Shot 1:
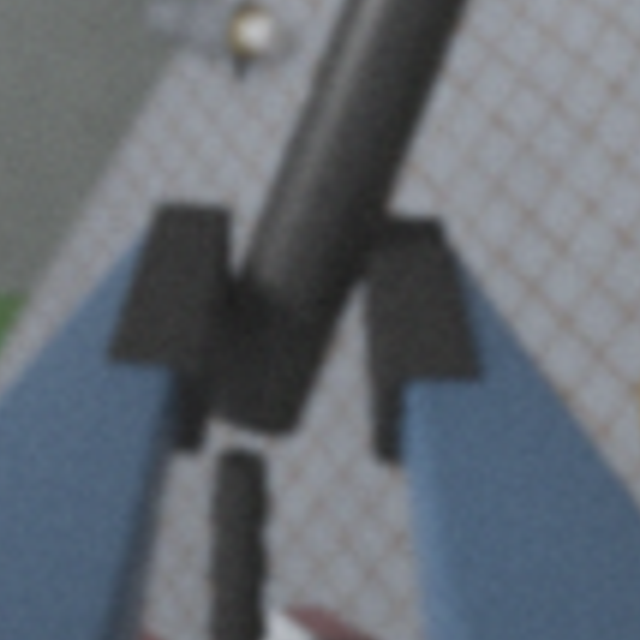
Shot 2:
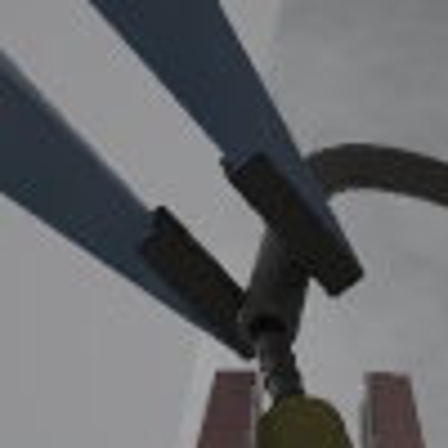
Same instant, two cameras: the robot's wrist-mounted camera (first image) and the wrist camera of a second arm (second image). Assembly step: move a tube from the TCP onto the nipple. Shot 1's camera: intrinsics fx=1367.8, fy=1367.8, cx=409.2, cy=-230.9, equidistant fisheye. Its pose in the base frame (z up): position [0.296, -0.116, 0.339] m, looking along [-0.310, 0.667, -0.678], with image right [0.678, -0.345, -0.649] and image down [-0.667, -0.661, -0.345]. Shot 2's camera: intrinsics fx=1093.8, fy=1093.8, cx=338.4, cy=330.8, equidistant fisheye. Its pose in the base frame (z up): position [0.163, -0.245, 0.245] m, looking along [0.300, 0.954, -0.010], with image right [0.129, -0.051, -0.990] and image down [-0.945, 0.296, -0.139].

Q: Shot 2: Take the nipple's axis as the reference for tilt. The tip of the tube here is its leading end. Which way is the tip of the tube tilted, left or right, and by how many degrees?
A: Left, 18 degrees
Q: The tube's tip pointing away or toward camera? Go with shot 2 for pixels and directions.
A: away
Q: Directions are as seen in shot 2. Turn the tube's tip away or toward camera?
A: toward
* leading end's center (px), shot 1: (243, 413)
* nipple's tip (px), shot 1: (241, 456)
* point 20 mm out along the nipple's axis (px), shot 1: (249, 245)
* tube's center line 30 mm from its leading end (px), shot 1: (366, 102)
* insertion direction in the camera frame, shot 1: [-0.06, 1.00, -0.07]
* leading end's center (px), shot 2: (267, 329)
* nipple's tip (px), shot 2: (271, 342)
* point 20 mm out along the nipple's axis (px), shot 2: (254, 287)
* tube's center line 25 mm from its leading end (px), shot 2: (287, 249)
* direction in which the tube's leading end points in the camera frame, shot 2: [-0.10, 0.59, -0.80]
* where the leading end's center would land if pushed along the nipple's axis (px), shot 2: (271, 342)
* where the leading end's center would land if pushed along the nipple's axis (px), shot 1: (241, 456)
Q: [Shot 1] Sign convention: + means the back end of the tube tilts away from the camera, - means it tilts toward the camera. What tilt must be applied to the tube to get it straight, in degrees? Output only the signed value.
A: -3
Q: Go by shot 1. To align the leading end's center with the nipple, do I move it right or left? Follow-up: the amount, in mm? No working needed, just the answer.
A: 0.0 mm
